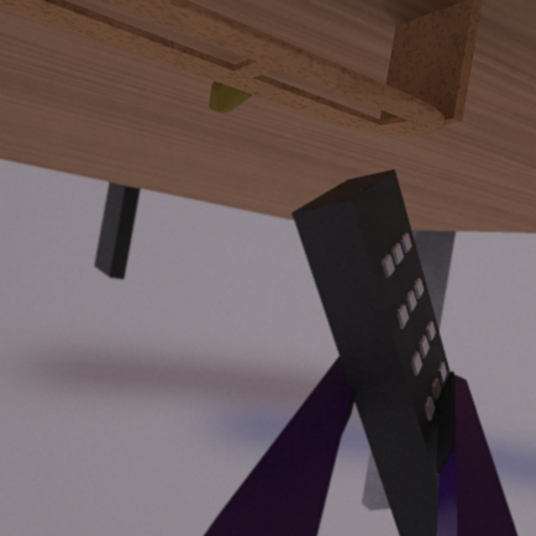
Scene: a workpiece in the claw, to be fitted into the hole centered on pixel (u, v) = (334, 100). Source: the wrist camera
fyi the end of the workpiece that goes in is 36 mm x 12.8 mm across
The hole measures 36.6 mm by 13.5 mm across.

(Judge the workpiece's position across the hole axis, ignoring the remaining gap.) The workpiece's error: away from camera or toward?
Toward the camera.
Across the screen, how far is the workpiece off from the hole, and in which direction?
7 mm to the right
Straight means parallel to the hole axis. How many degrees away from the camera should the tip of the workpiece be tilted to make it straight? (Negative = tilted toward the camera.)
14.3°
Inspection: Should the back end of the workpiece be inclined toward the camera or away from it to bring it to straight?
The back end should be inclined 14.3° toward the camera.
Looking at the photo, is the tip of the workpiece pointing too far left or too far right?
It's pointing too far left.
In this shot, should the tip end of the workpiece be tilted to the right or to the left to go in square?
It should be tilted to the right.
